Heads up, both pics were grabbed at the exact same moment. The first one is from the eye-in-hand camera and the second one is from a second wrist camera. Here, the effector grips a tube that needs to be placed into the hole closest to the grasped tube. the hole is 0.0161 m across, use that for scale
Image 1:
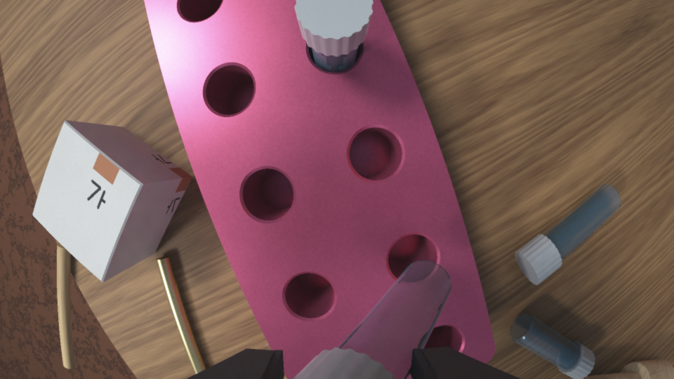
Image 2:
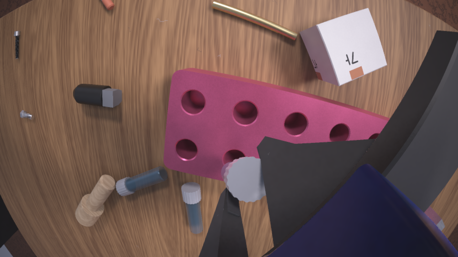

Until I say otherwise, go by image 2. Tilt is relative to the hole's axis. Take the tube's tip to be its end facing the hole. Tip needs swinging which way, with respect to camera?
Toward the camera.
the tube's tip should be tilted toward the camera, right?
yes
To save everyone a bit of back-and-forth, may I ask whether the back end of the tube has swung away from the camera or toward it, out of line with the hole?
Toward
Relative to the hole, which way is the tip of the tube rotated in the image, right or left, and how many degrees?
Left, 7 degrees
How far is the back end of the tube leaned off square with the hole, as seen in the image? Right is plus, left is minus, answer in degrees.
7°
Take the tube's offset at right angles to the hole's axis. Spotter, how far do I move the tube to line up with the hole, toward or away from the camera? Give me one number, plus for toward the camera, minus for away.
-1 mm
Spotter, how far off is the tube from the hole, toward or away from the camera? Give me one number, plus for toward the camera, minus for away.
+1 mm
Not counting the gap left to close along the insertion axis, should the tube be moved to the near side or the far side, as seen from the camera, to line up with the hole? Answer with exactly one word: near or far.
far
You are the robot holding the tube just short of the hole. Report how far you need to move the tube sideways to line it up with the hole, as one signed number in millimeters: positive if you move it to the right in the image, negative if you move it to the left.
+1 mm
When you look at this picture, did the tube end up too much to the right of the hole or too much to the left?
left
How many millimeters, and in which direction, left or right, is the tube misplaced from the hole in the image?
1 mm, left
